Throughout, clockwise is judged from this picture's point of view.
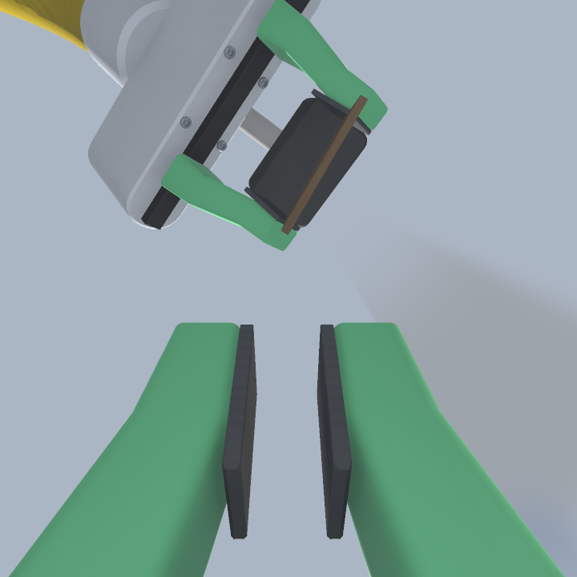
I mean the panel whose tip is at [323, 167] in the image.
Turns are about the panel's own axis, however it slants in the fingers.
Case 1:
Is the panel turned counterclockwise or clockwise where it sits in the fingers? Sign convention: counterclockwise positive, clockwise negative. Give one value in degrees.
6
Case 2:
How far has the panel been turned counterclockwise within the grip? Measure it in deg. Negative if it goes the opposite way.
6
